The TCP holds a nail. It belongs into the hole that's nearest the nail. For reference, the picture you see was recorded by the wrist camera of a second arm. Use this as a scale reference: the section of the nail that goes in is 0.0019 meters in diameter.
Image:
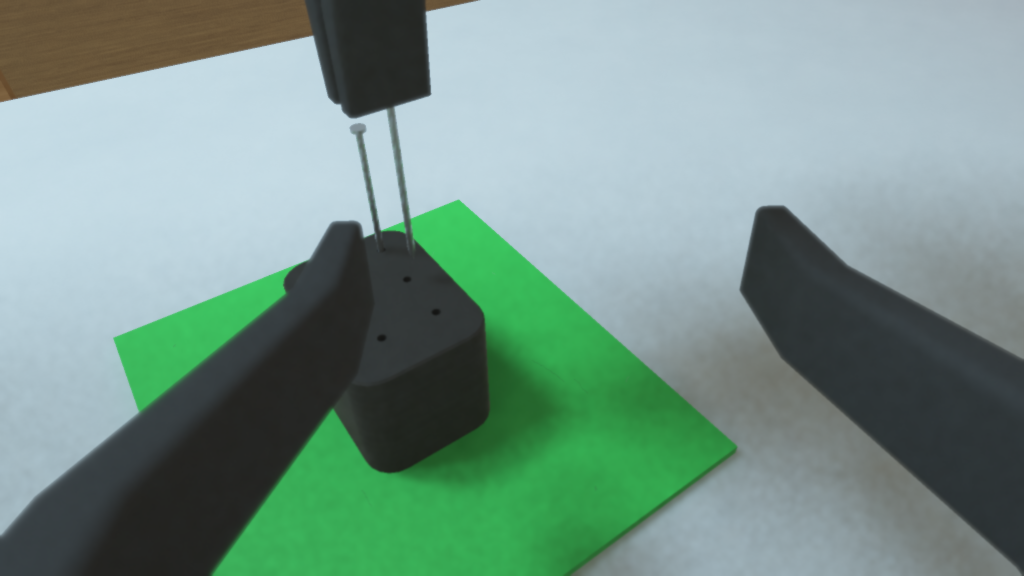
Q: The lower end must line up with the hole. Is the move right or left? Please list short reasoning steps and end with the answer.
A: Lower end at [413, 259], hole at [407, 279]
Gap along the axis ≈ 6.8 mm
Pushed straight in, it lands at [415, 277]
Its miss has a component of 8.9 px right
Scale that way ≈ 3.61 px/mm
Offset = 8.9 / 3.61 = 2.5 mm
So: Left
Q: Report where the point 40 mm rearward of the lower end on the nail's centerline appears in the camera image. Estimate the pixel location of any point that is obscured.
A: [393, 126]
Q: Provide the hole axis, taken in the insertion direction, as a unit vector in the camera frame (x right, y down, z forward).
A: [0.01, 0.74, 0.68]
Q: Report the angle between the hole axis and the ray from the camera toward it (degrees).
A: 49°
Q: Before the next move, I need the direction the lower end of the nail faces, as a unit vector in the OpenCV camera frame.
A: [0.01, 0.74, 0.68]
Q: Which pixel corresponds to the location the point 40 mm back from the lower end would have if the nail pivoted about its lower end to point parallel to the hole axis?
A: [393, 126]
